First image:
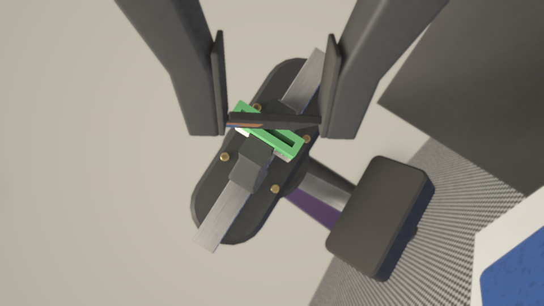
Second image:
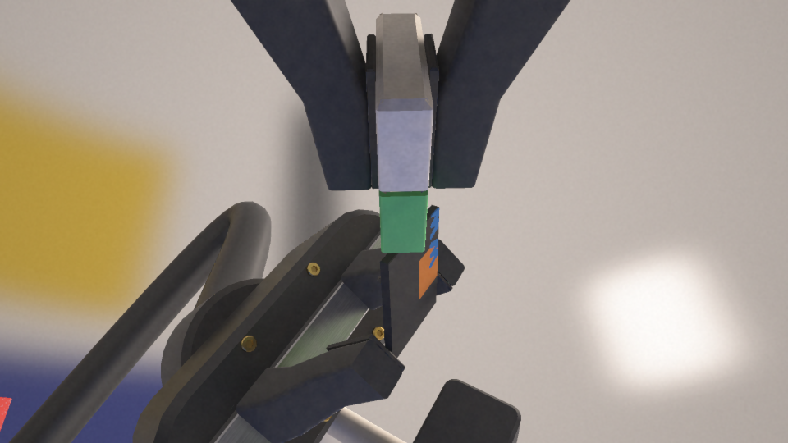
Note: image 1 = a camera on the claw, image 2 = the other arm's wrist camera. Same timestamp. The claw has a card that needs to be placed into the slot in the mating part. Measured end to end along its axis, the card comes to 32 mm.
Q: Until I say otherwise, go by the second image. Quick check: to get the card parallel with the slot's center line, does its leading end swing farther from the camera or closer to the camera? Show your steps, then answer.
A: Leading end at (411, 231)
30 mm back along its center line: (412, 324)
If it were straight, that would be at (409, 307)
The difference has a component of 18.1 px closer to the camera
At about 3.26 px/mm, that's 18.1 / 3.26 = 5.6 mm
Its tail end leans asin(5.6 / 30) = 11° that way, so its leading end points farther from the camera
=> Closer
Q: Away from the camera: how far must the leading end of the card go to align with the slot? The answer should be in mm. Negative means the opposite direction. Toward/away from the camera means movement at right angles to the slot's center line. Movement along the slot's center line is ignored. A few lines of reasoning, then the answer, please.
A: Leading end at (411, 231), slot at (400, 196)
Gap along the axis ≈ 12.5 mm
Pushed straight in, it lands at (413, 190)
Its miss has a component of 6.1 px farther from the camera
Scale that way ≈ 3.35 px/mm
Offset = 6.1 / 3.35 = 1.8 mm
=> -1.8
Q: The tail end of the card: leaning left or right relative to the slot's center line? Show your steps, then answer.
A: Leading end at (411, 231)
30 mm back along its center line: (412, 324)
If it were straight, that would be at (409, 307)
The difference has a component of 3.0 px right
At about 3.81 px/mm, that's 3.0 / 3.81 = 0.8 mm
Its tail end leans asin(0.8 / 30) = 2° that way, so its leading end points left
=> Right
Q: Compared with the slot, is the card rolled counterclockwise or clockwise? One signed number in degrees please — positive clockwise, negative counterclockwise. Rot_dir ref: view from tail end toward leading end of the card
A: -31
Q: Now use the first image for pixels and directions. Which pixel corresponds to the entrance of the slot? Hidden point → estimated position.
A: (266, 128)
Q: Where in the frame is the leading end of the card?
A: (259, 125)
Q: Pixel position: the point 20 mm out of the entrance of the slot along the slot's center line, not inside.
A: (267, 117)
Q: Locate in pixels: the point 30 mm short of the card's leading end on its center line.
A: (275, 118)
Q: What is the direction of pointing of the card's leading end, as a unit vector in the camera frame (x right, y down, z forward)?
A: [-0.18, -0.02, 0.98]
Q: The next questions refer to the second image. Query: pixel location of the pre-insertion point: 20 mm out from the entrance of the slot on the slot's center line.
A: (400, 259)
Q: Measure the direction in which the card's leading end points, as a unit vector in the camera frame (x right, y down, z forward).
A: [-0.03, -0.82, -0.58]
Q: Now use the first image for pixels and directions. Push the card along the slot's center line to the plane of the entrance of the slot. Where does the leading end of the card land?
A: (259, 131)
